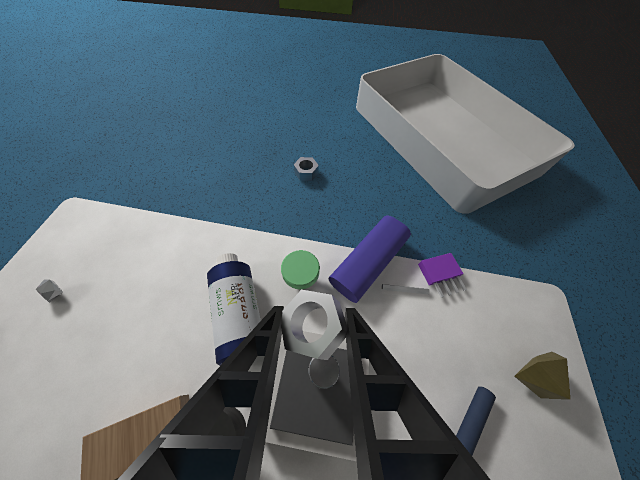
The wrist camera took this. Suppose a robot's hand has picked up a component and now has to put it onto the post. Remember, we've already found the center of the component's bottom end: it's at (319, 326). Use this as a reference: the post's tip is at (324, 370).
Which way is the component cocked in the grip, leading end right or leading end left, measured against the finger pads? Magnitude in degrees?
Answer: right, 20 deg
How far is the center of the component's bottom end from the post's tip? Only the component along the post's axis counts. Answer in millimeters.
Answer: Hard to tell from nearly end-on: about 4 to 19 mm. A look from the side would settle it.
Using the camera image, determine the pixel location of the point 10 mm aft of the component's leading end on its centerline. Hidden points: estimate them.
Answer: (311, 322)
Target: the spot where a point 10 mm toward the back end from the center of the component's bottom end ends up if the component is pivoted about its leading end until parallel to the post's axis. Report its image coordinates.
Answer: (319, 322)
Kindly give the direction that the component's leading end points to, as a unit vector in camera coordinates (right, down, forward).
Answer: [0.32, 0.45, 0.83]
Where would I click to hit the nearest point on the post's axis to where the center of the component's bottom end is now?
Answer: (325, 369)
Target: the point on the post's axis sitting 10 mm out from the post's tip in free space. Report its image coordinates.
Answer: (325, 369)
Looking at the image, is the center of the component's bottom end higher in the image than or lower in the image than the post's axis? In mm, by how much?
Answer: higher, 17.7 mm
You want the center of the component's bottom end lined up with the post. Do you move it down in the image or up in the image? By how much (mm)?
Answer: down, 17.7 mm
